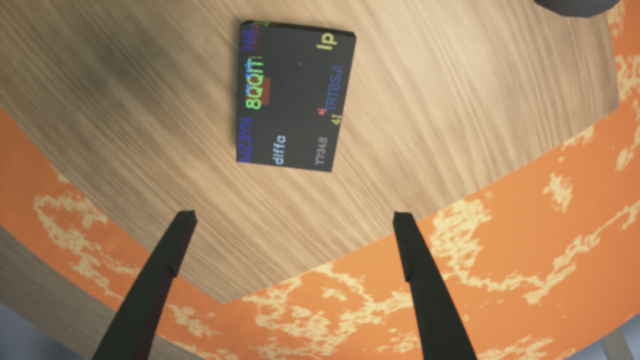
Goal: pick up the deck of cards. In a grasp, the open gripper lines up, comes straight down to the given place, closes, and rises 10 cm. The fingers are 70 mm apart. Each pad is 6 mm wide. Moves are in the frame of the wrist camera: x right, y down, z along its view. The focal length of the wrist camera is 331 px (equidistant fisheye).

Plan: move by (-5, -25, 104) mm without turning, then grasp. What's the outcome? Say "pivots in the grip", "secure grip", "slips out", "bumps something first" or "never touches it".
slips out
